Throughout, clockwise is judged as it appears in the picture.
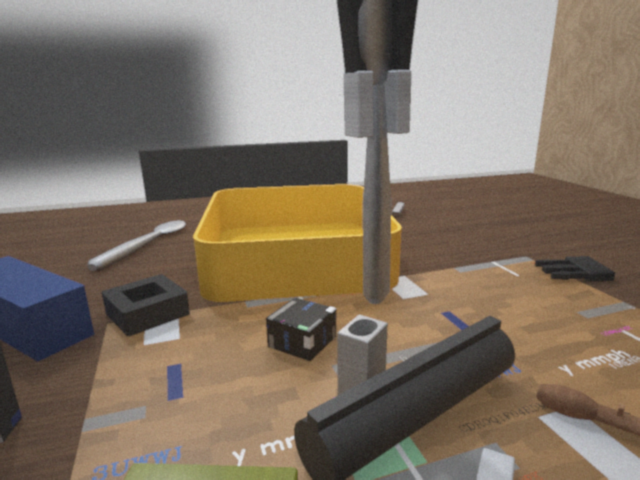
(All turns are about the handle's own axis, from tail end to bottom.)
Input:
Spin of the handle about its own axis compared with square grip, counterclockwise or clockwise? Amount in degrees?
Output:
26.2° counterclockwise

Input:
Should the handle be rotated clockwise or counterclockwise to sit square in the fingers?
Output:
clockwise

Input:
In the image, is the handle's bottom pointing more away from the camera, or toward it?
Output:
away
